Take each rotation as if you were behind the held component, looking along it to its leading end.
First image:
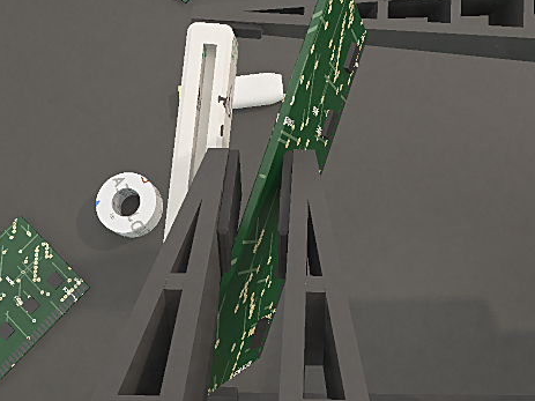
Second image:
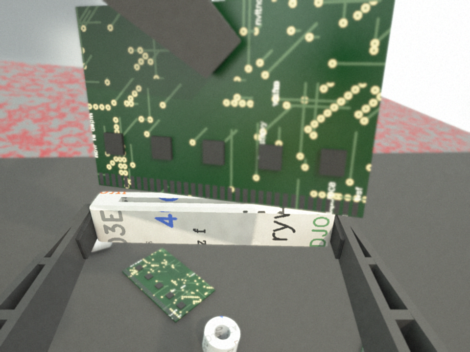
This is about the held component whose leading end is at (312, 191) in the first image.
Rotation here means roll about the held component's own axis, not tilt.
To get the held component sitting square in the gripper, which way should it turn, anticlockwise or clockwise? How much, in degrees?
Anticlockwise, 18 degrees
